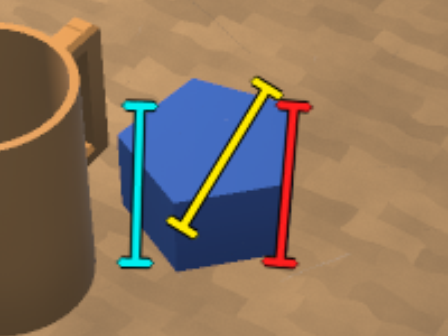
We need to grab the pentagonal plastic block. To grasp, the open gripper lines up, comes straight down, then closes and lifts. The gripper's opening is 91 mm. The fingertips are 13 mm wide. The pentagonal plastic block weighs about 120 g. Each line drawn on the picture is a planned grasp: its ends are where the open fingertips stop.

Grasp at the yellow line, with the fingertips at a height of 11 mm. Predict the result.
A finger hits the pentagonal plastic block on the way in.
